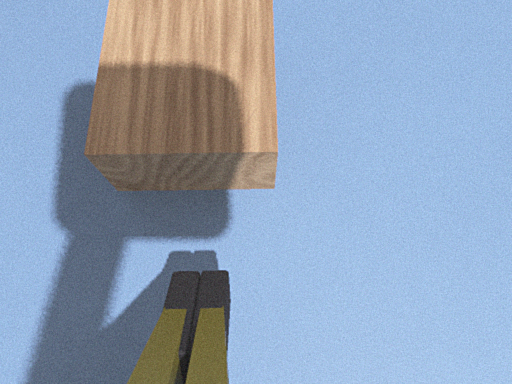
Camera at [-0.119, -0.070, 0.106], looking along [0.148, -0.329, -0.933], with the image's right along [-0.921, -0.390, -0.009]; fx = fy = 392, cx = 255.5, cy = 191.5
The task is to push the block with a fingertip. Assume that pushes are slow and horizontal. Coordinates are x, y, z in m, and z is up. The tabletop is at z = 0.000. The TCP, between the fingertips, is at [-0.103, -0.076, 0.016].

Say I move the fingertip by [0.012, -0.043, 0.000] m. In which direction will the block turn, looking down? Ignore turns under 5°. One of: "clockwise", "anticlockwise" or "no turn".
anticlockwise

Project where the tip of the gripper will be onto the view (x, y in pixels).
[232, 116]

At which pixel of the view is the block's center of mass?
[193, 96]

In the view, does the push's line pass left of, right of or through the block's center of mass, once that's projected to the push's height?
Right of it
